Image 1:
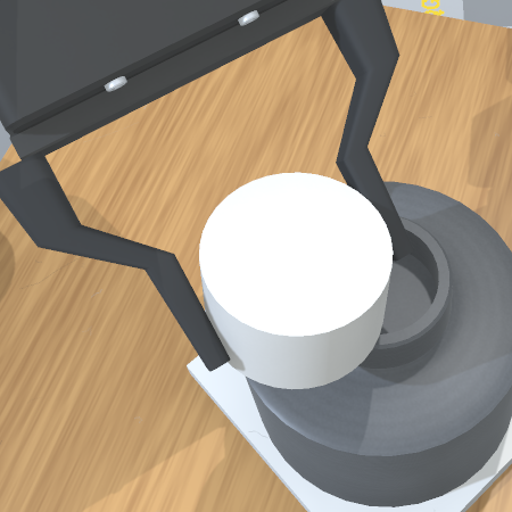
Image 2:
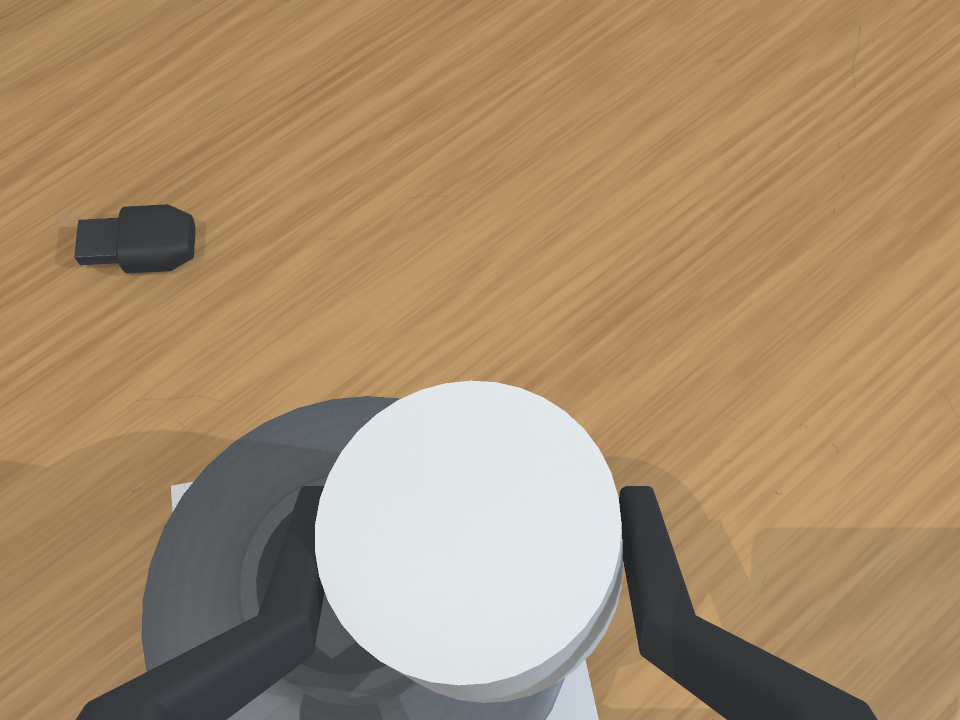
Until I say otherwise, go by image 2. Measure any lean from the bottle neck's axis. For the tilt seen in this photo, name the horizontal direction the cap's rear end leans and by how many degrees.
Left, 7.9°

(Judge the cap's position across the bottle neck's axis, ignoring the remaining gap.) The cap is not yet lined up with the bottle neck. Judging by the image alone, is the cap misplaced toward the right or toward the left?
Toward the right

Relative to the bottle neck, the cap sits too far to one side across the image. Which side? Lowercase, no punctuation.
right

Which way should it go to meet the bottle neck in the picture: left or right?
Left
